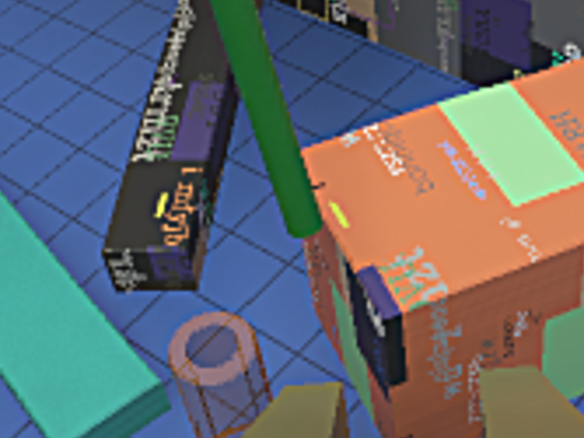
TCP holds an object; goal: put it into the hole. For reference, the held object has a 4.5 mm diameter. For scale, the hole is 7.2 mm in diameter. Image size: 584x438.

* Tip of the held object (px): (305, 226)
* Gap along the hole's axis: 17.4 mm
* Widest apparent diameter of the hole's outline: 55 px
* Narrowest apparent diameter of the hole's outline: 42 px
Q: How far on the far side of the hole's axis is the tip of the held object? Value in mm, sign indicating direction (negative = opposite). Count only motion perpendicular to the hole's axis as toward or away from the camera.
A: 0.0
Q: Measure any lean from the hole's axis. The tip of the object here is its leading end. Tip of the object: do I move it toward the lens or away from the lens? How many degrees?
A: Away from the lens, 12°
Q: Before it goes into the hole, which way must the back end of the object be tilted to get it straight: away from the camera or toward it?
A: The back end must be tilted 12° toward the camera.
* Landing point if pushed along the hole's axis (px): (321, 318)
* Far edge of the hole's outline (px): (207, 325)
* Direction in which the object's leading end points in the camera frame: [0.17, 0.69, 0.70]
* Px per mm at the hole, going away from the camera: 5.9
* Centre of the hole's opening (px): (211, 346)
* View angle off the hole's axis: 40 degrees
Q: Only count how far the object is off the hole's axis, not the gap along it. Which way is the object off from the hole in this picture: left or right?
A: right
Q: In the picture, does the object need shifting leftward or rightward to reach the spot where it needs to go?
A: It needs shifting leftward.
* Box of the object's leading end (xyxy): [287, 215, 323, 238]
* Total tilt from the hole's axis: 13 degrees
